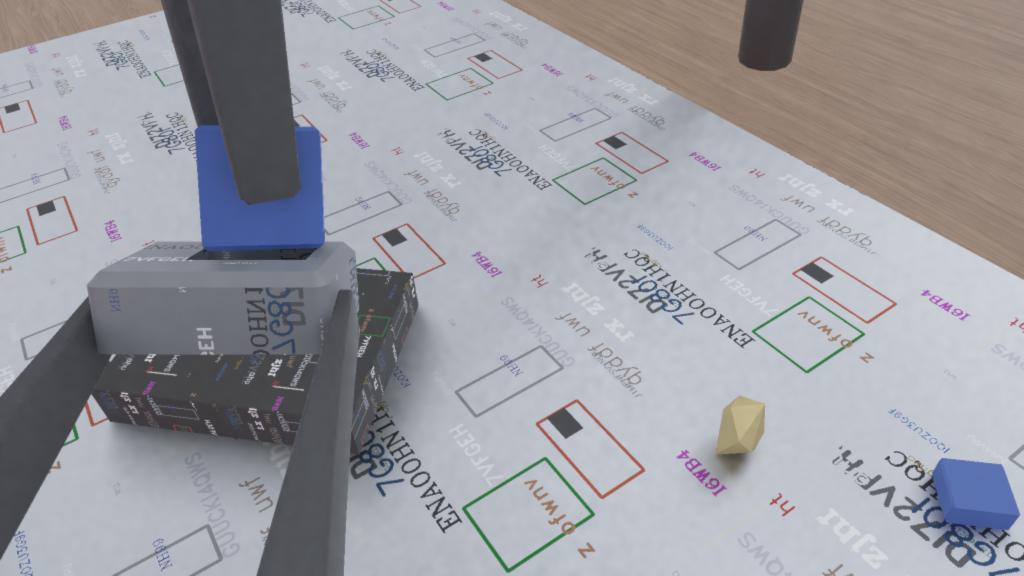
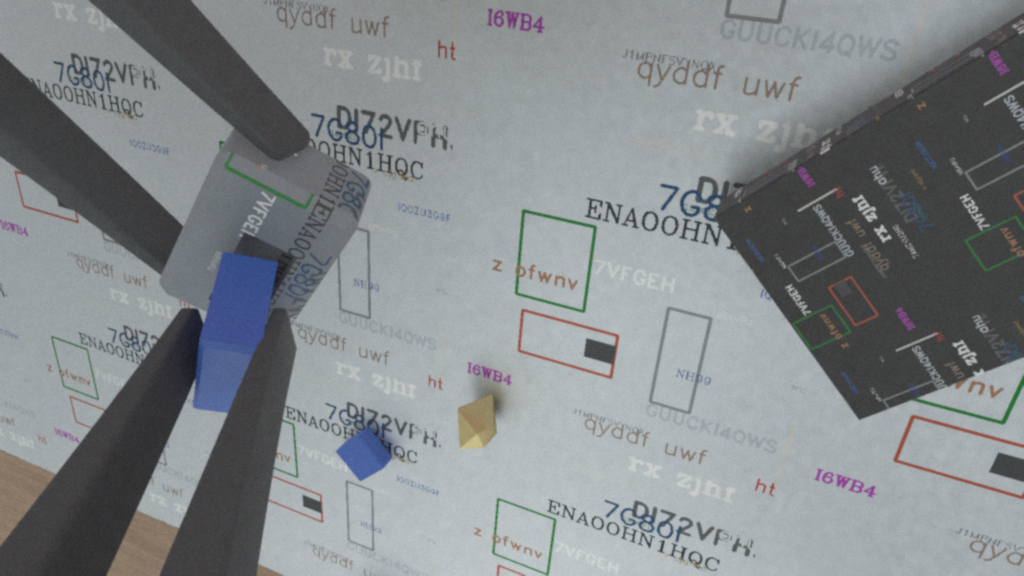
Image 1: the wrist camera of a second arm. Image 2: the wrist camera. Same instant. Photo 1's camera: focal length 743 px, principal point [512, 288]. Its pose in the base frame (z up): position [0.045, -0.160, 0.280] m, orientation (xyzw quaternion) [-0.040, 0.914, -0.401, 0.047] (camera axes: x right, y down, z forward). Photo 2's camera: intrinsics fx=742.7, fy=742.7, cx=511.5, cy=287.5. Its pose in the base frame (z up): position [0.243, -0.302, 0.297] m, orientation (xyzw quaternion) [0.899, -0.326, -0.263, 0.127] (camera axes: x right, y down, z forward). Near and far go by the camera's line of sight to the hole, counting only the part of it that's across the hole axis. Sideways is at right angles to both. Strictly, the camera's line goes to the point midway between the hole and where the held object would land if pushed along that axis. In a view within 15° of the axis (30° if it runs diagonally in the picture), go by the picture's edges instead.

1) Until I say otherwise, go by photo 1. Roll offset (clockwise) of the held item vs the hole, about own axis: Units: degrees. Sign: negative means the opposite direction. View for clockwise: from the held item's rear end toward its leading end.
-13
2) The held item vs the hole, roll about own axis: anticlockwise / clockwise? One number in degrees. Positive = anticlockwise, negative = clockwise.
13
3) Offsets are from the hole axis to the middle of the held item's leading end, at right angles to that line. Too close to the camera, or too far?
Too close.
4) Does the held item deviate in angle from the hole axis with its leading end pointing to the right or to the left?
Left
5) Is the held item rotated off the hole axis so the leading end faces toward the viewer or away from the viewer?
Toward
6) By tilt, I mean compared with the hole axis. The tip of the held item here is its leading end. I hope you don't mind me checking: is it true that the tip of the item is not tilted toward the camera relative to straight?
No
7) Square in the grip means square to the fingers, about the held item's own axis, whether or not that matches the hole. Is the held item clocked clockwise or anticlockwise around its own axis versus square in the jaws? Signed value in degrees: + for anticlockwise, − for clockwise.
-21
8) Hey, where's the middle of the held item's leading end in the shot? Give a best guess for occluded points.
[266, 247]
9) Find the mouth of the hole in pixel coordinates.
[254, 253]
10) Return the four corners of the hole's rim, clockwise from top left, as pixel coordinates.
[184, 260], [207, 246], [319, 246], [305, 260]
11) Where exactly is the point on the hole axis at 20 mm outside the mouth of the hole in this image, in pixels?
[244, 157]
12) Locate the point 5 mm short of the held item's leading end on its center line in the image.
[265, 223]
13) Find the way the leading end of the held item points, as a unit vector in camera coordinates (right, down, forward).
[0.01, 0.99, 0.14]
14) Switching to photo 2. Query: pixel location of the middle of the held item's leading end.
[245, 289]
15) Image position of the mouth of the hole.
[251, 279]
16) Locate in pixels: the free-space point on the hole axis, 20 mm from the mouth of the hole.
[219, 347]
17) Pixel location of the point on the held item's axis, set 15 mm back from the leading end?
[233, 344]
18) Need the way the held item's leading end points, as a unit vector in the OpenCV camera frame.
[-0.07, -0.74, 0.66]
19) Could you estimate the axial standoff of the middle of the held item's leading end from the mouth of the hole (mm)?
1
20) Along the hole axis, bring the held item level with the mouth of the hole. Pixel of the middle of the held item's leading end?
[247, 286]
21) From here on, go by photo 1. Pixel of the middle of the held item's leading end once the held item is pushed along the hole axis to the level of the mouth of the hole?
[267, 253]
